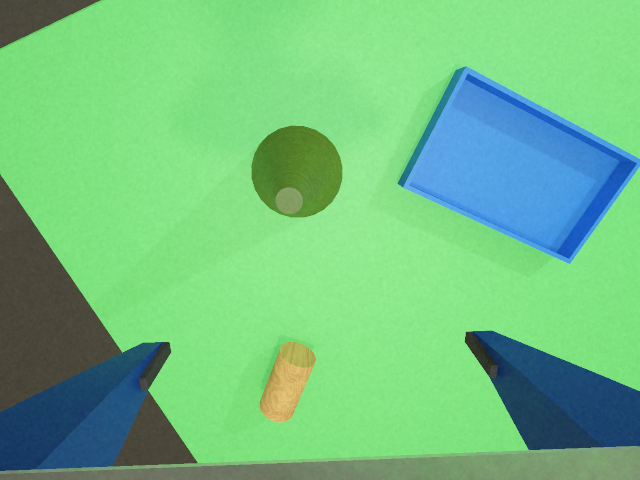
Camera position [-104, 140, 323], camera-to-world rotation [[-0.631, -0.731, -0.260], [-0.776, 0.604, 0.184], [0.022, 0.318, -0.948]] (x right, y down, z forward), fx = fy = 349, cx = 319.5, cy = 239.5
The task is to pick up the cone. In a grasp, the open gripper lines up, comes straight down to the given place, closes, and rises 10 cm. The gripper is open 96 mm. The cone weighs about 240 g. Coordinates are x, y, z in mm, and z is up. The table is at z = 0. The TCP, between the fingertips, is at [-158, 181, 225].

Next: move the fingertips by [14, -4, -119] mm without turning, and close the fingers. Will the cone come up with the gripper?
No.

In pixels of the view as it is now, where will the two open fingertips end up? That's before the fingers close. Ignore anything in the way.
[230, 215] and [381, 210]

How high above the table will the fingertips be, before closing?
107 mm

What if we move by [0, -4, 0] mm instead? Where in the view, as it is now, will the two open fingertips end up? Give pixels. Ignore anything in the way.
[179, 339] and [475, 329]

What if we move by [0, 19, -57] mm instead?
[187, 296] and [383, 290]

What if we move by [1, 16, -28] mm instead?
[168, 324] and [402, 316]
